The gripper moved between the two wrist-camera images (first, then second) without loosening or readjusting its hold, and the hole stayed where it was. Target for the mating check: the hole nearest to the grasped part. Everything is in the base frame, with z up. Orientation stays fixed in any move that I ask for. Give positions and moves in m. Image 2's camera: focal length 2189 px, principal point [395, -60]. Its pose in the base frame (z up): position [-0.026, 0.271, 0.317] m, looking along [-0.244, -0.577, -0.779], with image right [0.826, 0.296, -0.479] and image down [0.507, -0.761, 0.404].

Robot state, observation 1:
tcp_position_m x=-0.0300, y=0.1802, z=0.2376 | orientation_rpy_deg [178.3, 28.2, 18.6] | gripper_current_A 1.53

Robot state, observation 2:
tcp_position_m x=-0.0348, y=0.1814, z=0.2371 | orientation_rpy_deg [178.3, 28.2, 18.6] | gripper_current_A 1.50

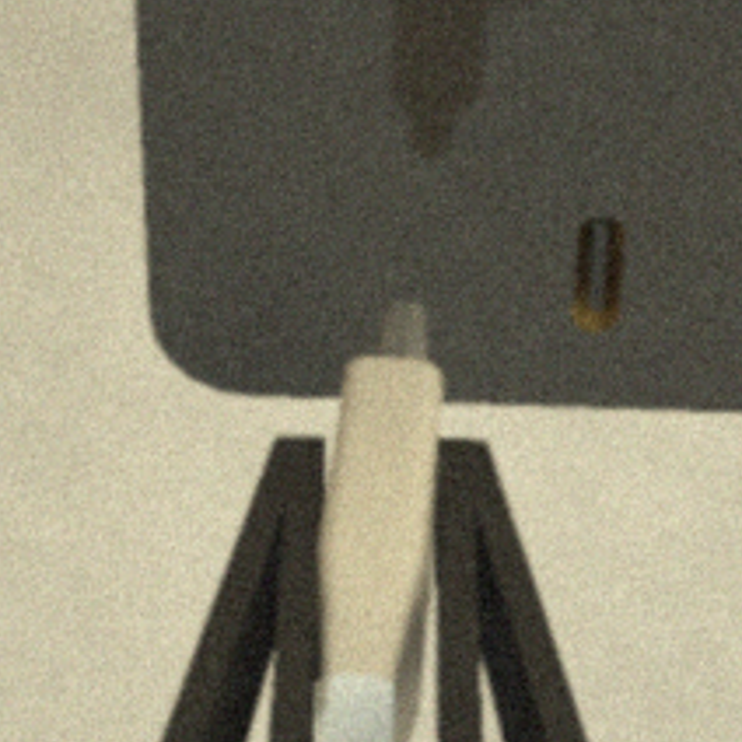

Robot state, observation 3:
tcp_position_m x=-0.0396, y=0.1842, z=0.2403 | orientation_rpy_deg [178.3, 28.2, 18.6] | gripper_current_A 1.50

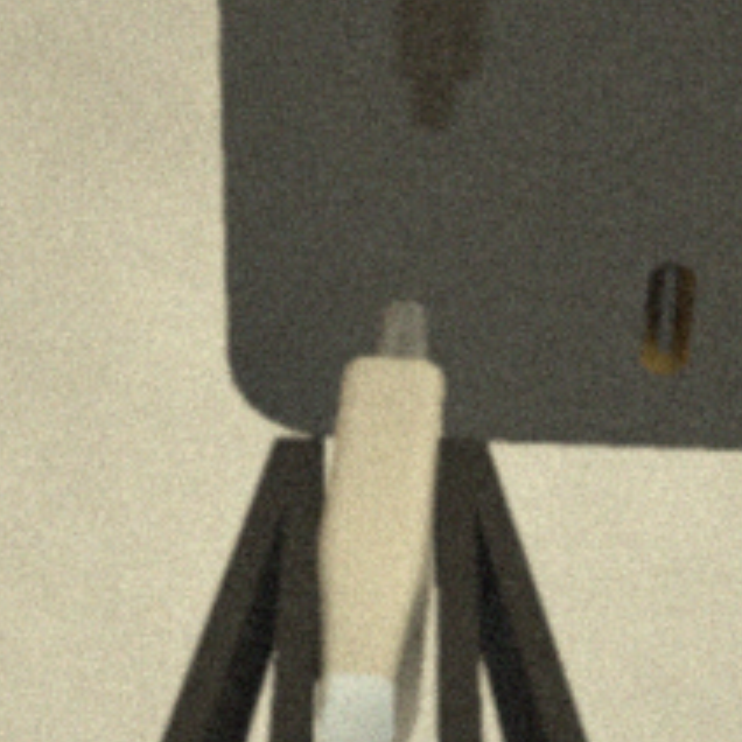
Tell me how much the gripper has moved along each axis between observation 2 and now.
x=-0.0048, y=0.0028, z=0.0032
